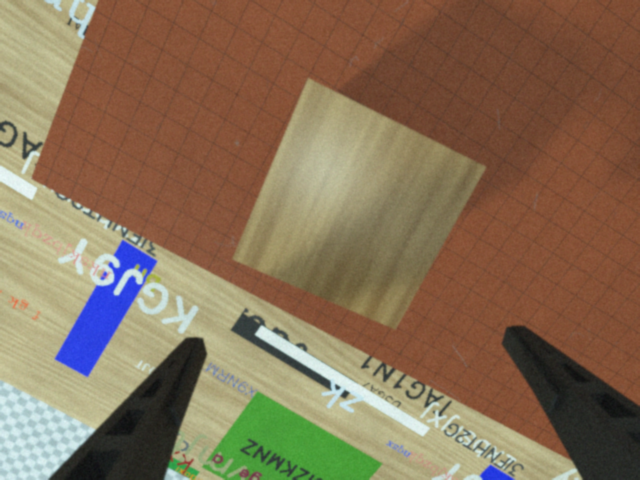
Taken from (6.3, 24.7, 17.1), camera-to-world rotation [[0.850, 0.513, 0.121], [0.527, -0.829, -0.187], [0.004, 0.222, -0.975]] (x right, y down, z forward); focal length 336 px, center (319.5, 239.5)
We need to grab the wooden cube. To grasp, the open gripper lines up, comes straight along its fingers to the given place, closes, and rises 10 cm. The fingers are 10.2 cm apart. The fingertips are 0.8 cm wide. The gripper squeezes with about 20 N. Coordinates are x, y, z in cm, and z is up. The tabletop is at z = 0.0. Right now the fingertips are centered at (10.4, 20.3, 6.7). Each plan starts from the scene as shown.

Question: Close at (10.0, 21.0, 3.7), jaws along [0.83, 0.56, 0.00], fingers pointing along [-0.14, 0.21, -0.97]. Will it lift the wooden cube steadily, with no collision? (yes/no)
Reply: no

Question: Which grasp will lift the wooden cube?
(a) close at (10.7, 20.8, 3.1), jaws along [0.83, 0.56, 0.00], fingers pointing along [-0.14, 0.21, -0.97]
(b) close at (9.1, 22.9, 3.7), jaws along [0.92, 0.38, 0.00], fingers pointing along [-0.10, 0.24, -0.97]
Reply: (b)

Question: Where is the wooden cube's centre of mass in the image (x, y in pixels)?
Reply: (347, 203)

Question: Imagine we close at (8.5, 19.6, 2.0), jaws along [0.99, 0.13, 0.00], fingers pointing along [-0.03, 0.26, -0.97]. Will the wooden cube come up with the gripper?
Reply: No

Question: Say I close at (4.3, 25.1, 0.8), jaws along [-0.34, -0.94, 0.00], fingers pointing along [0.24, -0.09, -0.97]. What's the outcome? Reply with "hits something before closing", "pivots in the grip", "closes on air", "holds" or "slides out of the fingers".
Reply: slides out of the fingers

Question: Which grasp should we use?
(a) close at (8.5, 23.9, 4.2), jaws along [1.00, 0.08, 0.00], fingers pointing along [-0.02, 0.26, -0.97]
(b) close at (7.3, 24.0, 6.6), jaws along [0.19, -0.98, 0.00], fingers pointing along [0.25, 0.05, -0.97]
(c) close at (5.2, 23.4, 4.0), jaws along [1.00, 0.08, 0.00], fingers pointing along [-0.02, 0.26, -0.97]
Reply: (a)

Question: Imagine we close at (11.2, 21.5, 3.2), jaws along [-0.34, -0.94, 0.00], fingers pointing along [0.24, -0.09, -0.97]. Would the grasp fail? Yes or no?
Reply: Yes

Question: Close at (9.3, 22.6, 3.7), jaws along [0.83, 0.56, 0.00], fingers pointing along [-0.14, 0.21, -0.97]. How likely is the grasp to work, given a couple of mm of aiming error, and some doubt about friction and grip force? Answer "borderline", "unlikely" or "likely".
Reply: borderline

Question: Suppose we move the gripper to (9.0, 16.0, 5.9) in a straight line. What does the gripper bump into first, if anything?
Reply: Nothing

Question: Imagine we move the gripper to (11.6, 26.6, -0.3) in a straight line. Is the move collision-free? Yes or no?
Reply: No

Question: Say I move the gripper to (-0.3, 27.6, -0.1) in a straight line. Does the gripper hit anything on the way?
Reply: Yes.

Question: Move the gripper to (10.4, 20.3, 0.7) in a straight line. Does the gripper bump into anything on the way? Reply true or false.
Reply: false

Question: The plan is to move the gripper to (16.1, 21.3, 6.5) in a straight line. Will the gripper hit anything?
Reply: No.
